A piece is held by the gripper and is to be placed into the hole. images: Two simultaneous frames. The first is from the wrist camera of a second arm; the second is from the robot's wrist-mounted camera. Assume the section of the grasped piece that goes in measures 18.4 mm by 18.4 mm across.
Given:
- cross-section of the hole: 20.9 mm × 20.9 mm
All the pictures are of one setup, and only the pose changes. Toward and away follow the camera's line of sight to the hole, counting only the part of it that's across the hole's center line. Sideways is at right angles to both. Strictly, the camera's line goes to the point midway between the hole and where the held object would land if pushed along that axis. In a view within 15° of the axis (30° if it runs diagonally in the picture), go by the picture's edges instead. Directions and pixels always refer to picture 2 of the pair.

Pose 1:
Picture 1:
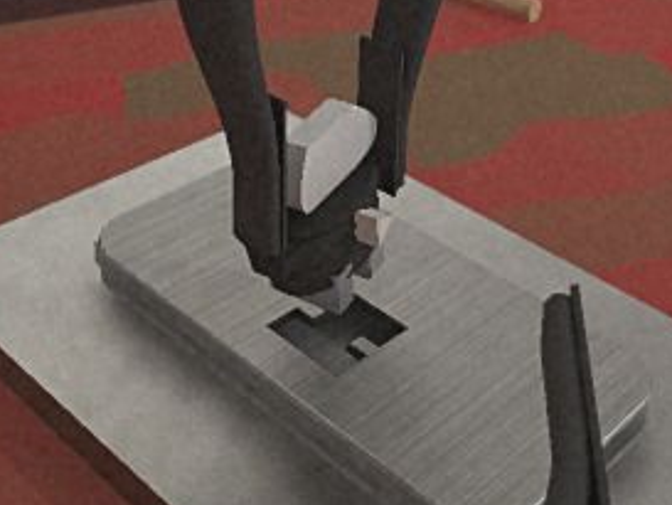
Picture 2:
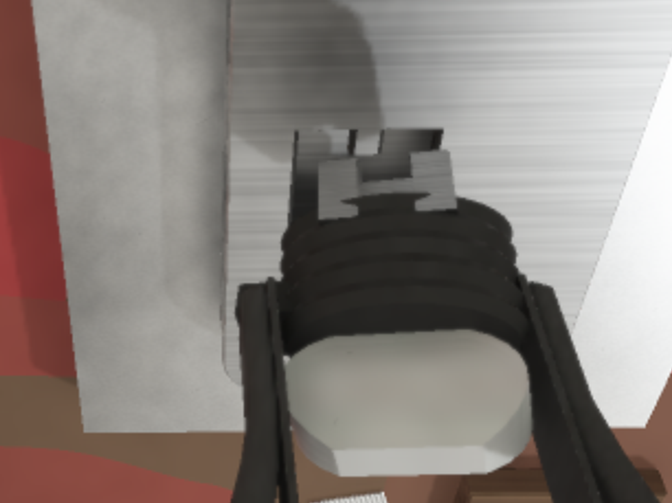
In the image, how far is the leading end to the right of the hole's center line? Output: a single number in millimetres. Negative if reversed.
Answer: 3.7
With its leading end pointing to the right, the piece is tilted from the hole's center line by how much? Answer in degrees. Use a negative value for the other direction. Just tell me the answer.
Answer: 6
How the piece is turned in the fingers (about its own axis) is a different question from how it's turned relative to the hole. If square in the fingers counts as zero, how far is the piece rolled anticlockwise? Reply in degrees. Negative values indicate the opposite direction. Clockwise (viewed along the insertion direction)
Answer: 13
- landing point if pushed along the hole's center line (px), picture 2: (381, 153)

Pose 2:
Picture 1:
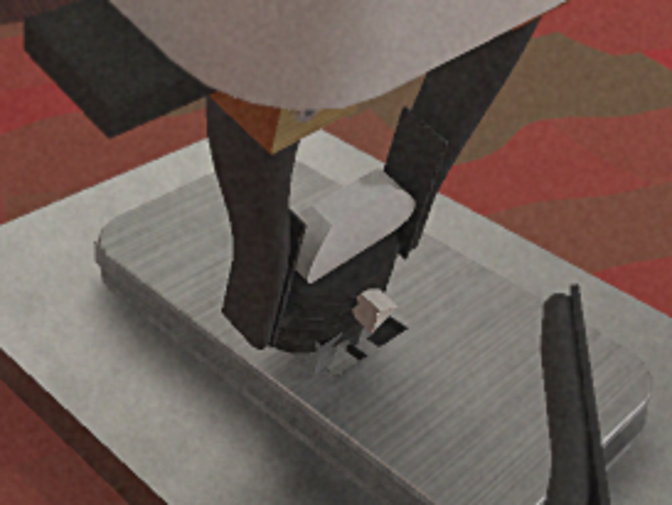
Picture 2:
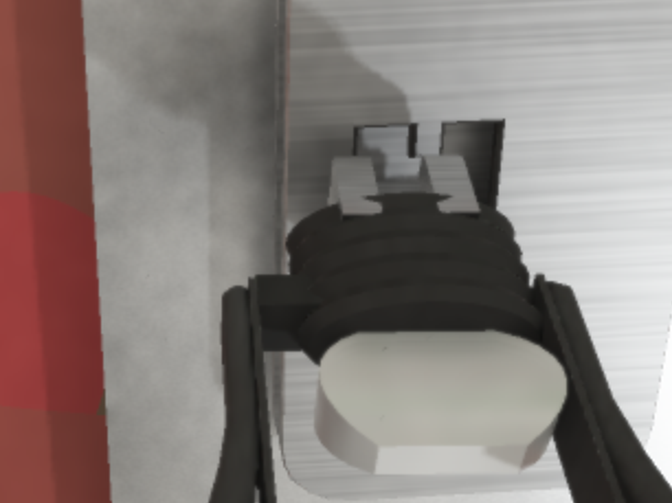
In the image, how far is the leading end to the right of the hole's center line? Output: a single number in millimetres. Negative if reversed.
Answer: -5.2
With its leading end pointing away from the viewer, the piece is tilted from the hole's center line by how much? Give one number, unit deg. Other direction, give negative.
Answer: -13
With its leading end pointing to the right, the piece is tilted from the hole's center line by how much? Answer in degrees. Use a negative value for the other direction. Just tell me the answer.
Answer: 10
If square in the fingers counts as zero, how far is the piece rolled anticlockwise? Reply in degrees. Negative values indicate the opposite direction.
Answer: 0
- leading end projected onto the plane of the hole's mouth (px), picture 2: (384, 187)

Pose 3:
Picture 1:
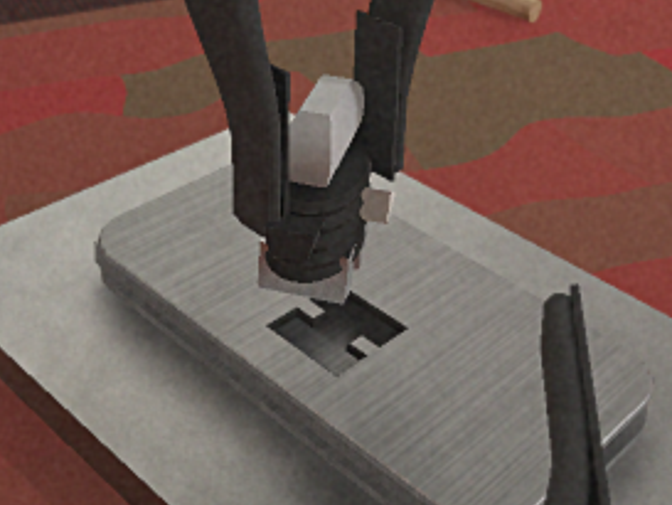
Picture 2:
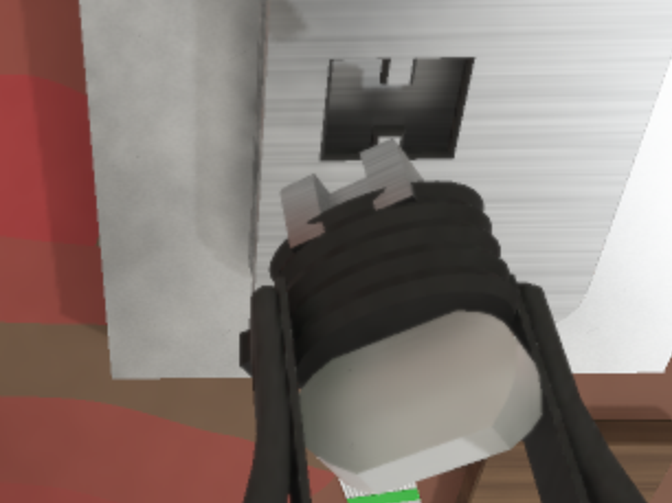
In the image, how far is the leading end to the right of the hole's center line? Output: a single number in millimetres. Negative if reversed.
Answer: -7.5
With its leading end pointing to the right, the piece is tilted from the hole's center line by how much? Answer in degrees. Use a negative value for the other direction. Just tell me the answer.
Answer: -3
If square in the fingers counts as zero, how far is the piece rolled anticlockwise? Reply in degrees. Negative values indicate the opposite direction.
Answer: 31
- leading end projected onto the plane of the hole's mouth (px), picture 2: (345, 110)
